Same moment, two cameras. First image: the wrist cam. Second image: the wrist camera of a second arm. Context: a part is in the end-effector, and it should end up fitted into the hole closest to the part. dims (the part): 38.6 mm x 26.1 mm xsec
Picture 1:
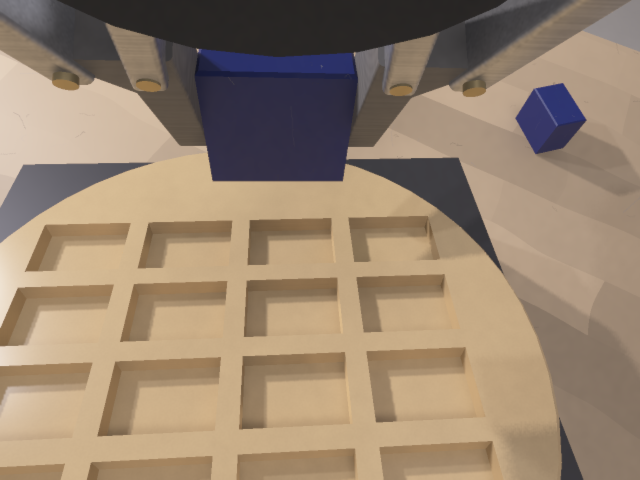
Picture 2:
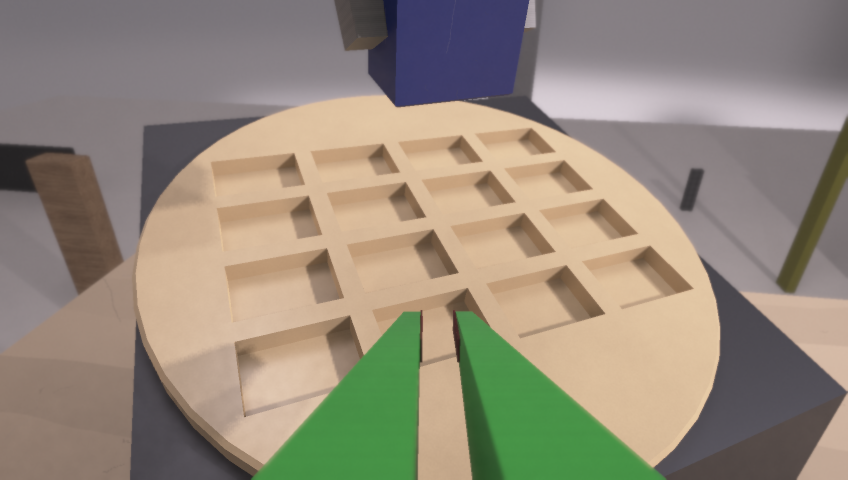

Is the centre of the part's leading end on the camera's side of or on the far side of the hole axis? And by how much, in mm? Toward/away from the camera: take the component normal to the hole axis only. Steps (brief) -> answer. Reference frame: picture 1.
Picture 1: leading end at x=278, y=152, hole at x=293, y=305
Picture 2: leading end at x=438, y=86, hole at x=402, y=258
Let g be the gap along the axis, d the offset away from picture 1's camera, and s the offset to the right in picture 1
s ≈ -3.3 mm
In picture 1 it looks 47.8 mm out along the axis: 0.54 g + 0.84 d + 0.01 s = 47.8
In picture 2 it looks 55.7 mm out along the axis: 0.7 g - 0.64 d - 0.31 s = 55.7
Solving: g = 82.0 mm, d = 4.2 mm
Answer: 4.2 mm to the far side
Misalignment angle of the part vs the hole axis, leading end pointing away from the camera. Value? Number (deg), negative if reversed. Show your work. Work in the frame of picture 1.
Leading end at x=278, y=152
30 mm back along its center line: x=277, y=68
If it were straight, that would be at x=273, y=63
The difference has a component of 4.9 px towards the camera
At about 1.95 px/mm, that's 4.9 / 1.95 = 2.5 mm
Its rear end leans asin(2.5 / 30) = 5° that way, so its leading end points away from the camera
Answer: 5
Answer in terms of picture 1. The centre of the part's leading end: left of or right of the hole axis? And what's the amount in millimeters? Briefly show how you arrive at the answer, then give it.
Leading end at x=278, y=152, hole at x=293, y=305
Gap along the axis ≈ 81.3 mm
Pushed straight in, it lands at x=285, y=298
Its miss has a component of 7.6 px left
Scale that way ≈ 2.27 px/mm
Offset = 7.6 / 2.27 = 3.3 mm
Answer: 3.3 mm left
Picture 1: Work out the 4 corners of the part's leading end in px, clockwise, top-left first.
x=221, y=126, x=333, y=127, x=339, y=181, x=216, y=181
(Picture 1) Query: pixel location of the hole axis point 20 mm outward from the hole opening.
x=292, y=278
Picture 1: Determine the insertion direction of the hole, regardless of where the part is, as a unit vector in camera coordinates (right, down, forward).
[-0.03, 0.65, 0.76]
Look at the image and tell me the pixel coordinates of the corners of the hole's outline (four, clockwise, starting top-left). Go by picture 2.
x=346, y=244, x=433, y=229, x=459, y=273, x=365, y=293
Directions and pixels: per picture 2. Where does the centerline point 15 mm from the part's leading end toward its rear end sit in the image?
x=442, y=36
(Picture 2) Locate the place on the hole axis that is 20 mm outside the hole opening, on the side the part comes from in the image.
x=406, y=224
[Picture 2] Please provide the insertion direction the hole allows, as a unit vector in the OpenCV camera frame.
[-0.12, 0.73, 0.67]
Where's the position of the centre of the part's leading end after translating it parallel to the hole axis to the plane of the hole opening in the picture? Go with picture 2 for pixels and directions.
x=412, y=263
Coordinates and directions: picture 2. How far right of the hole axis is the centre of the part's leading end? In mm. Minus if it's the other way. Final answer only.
4.9
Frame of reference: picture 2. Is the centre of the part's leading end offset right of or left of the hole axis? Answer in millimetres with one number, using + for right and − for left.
4.9
